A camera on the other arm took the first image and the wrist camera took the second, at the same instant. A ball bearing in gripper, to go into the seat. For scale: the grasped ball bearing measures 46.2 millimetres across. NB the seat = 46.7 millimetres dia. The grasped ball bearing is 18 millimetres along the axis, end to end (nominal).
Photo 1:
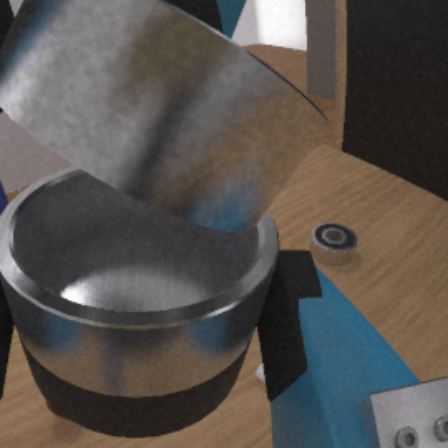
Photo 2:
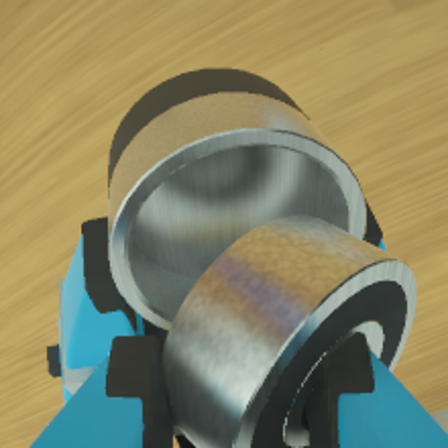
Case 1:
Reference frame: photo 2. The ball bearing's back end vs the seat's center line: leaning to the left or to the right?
Right
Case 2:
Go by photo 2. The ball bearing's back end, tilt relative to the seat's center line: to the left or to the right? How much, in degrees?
29.2° right
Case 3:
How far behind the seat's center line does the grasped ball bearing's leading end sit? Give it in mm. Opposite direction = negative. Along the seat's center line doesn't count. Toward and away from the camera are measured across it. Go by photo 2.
4.4
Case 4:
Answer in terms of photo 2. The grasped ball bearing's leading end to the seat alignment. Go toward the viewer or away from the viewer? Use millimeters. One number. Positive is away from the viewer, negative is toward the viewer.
-4.4
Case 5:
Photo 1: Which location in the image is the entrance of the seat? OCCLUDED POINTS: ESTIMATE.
(136, 216)
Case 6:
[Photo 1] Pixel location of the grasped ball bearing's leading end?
(132, 134)
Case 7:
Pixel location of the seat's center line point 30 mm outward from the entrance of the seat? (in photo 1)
(136, 53)
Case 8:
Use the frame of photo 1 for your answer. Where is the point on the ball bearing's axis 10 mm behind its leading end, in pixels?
(164, 78)
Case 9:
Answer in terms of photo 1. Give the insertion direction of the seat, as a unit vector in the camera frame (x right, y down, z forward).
[0.00, 0.80, 0.60]
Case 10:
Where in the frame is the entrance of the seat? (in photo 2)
(244, 251)
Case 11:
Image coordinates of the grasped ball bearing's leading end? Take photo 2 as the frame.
(264, 333)
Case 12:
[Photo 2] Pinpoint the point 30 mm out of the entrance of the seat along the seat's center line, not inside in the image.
(287, 369)
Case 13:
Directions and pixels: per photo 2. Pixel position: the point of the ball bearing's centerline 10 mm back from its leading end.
(303, 362)
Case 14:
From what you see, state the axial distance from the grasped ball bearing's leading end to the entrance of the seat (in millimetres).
18.1
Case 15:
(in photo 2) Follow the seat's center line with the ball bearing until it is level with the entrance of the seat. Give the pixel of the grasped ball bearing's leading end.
(241, 269)
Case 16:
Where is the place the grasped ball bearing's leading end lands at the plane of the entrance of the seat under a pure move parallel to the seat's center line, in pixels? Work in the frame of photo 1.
(132, 230)
